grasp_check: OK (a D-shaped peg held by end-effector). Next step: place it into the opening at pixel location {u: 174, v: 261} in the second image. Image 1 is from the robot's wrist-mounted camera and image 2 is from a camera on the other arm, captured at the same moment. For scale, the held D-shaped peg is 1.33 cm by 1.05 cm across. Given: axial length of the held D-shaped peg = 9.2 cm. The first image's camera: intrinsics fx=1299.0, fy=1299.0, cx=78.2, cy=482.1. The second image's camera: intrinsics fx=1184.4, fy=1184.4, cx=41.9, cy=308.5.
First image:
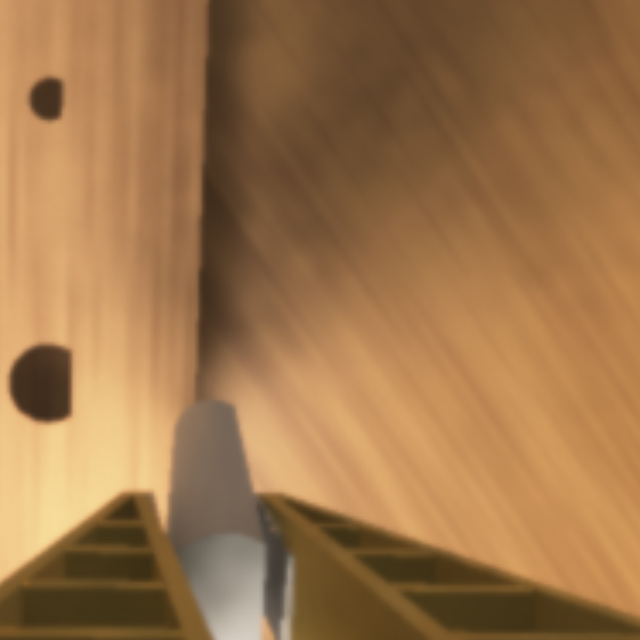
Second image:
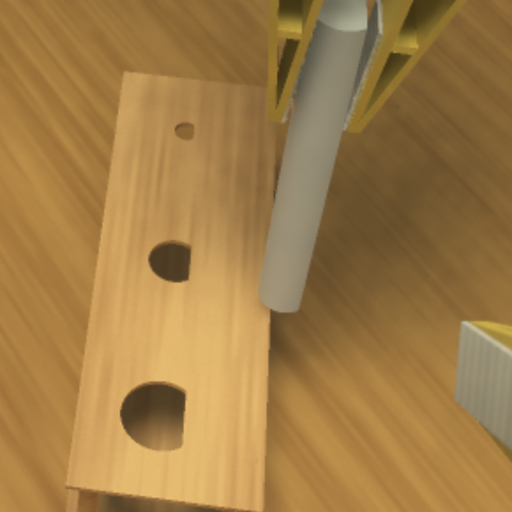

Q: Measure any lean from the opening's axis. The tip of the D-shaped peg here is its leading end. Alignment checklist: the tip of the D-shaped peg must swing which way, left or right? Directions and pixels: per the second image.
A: left
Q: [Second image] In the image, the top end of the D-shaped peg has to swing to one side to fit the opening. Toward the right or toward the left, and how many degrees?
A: Toward the right, 3°
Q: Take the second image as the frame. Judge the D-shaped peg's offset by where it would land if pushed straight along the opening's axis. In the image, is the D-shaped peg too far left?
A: No
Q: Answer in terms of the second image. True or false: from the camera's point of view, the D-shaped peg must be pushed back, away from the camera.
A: True
